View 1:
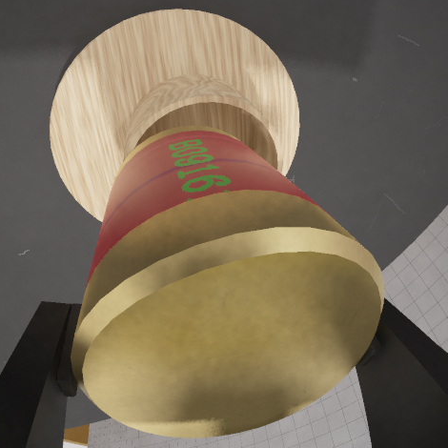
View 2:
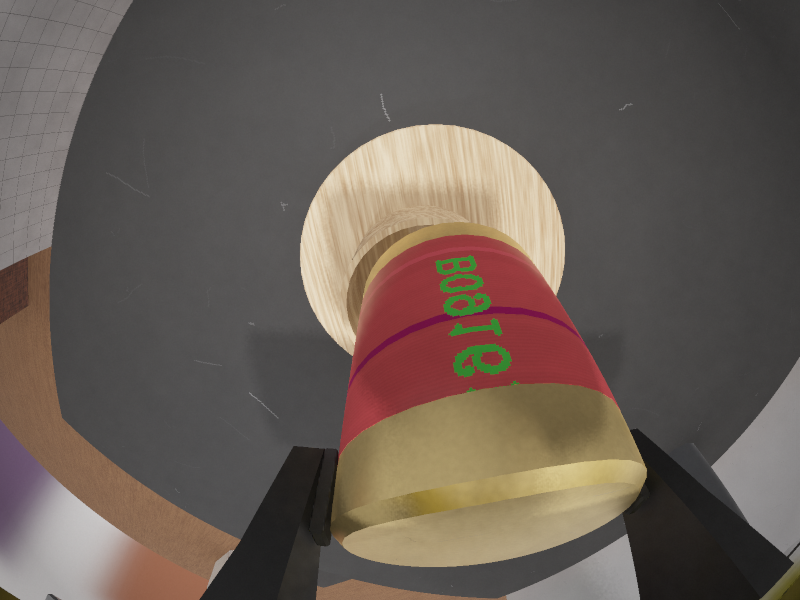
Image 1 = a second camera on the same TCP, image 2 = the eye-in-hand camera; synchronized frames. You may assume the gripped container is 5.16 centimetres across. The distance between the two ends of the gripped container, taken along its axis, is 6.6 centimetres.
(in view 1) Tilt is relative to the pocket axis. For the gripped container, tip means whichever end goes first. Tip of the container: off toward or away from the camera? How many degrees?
Away, 11°
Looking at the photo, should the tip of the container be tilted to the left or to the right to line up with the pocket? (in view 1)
To the right.
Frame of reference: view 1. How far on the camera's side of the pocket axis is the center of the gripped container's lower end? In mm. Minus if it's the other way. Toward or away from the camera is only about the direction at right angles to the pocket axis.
-3
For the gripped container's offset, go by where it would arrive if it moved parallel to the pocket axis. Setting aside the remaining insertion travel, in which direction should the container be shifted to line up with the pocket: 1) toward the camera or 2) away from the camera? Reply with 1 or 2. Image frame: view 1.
1
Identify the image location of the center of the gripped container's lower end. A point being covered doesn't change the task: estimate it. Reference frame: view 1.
x=189, y=202
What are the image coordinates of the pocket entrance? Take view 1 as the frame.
x=205, y=176
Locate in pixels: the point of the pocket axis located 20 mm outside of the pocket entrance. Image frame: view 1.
x=216, y=212
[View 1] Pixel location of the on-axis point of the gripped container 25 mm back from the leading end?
x=202, y=242
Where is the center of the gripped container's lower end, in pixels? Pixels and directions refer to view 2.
x=452, y=302
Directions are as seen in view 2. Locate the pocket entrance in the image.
x=429, y=307
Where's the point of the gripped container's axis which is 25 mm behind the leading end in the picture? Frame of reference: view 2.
x=465, y=365
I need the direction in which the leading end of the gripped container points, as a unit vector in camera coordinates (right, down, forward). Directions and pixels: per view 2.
[0.00, -0.57, 0.82]
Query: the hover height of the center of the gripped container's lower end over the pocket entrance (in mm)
8 mm
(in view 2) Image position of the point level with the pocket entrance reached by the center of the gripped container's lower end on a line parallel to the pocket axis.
x=448, y=292
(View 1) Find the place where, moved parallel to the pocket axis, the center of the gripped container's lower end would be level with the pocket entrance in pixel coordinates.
x=187, y=189
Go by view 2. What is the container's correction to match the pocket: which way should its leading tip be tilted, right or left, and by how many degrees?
Left, 3 degrees
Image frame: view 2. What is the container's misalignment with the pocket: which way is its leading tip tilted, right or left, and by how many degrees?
Right, 3 degrees
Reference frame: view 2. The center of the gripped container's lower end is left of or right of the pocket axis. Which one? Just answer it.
right
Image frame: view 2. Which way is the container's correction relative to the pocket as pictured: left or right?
Left
